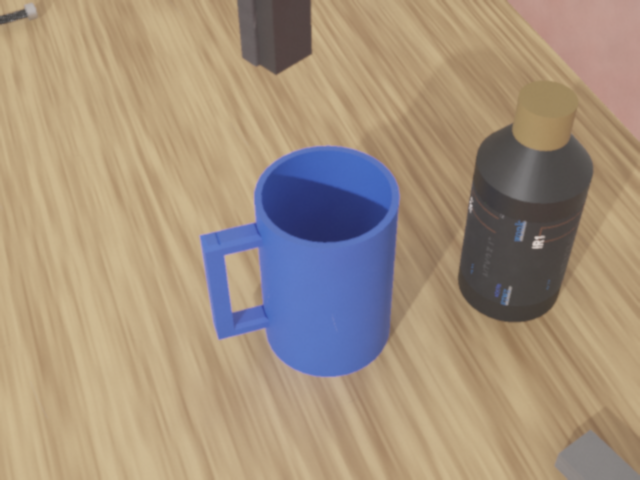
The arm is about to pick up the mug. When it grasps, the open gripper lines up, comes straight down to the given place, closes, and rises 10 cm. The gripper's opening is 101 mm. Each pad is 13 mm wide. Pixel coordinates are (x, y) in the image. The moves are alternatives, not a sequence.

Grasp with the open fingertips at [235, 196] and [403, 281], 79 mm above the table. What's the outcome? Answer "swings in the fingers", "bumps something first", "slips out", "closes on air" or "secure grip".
secure grip

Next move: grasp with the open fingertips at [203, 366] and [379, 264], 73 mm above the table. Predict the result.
A finger hits the mug on the way in.

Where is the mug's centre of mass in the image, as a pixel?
[315, 275]

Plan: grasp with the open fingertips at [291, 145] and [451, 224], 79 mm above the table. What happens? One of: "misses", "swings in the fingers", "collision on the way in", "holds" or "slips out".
slips out

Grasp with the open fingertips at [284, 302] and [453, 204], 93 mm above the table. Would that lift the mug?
No

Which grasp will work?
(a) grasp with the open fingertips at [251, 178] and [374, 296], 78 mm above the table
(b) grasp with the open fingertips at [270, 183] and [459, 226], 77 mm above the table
(a)
